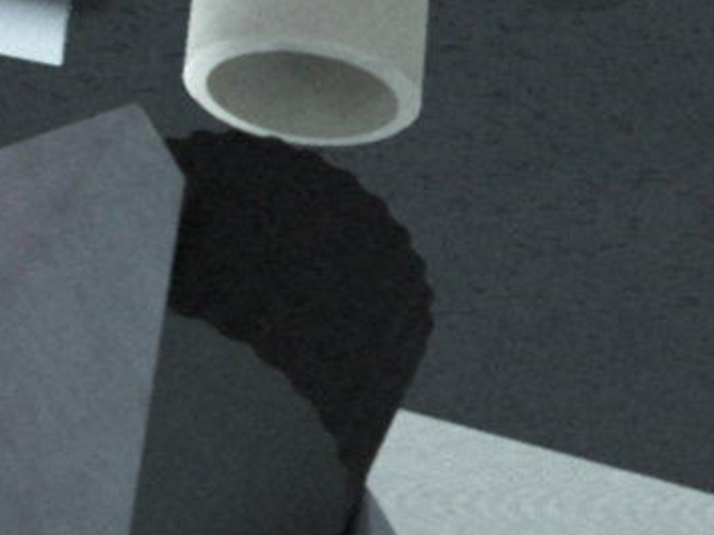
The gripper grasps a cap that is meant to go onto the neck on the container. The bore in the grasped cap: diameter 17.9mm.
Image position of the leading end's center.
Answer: (270, 277)
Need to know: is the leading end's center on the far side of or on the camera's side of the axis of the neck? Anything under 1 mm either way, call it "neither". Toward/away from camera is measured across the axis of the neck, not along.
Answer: neither
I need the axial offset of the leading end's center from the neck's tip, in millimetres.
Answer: 13.5
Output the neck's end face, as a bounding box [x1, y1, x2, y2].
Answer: [183, 39, 419, 147]
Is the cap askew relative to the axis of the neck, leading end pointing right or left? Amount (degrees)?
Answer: 17° right
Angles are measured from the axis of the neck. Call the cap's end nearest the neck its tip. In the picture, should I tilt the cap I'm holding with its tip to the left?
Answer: Yes
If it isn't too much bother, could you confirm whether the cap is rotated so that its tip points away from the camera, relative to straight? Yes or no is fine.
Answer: Yes
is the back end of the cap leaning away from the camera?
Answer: no
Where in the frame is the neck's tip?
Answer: (303, 97)
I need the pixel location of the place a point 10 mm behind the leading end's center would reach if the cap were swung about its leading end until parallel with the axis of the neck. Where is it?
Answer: (257, 416)
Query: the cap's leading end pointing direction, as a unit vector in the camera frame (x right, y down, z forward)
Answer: [0.21, -0.67, 0.71]
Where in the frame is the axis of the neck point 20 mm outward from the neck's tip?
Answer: (278, 365)
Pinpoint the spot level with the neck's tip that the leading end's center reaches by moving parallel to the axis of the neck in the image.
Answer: (287, 99)
